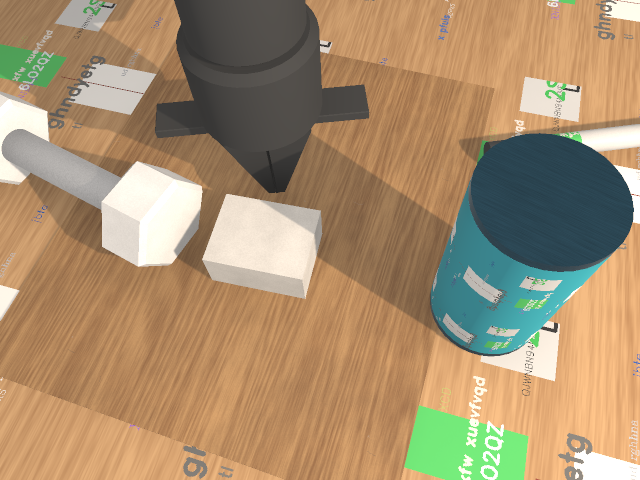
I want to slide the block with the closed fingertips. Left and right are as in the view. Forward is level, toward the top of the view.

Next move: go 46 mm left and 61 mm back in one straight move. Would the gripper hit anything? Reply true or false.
true
